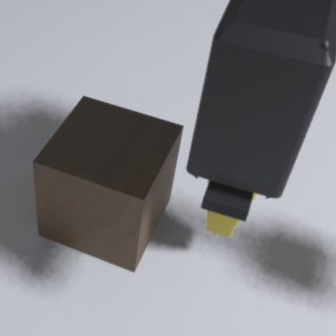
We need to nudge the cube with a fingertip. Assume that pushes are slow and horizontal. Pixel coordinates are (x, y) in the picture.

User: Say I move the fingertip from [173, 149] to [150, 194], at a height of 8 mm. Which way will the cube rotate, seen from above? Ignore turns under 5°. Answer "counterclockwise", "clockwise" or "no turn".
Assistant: clockwise
